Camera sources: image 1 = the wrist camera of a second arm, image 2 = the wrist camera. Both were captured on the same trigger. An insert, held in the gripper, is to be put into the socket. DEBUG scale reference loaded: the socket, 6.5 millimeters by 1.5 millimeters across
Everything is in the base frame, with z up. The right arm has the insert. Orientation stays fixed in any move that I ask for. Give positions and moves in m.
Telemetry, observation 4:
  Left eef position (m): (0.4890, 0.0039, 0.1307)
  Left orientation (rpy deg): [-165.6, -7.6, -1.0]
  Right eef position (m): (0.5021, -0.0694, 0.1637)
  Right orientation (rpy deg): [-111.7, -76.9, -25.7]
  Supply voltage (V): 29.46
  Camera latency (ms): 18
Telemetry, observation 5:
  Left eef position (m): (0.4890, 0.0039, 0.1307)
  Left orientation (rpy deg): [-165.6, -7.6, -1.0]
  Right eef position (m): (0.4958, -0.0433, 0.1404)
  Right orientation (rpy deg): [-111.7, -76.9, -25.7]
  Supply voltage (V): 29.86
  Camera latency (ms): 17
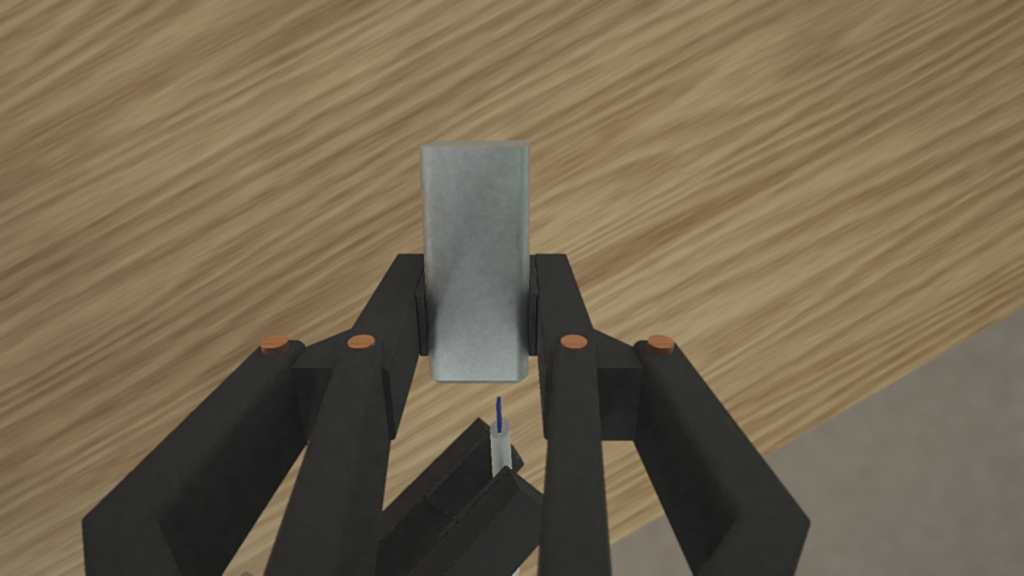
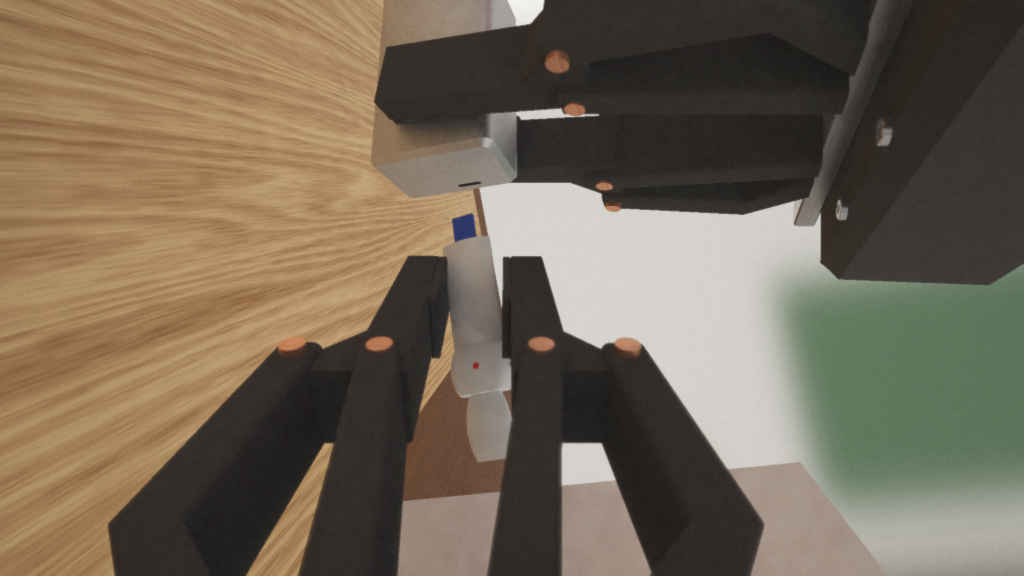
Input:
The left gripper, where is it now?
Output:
(0.4890, 0.0039, 0.1307)
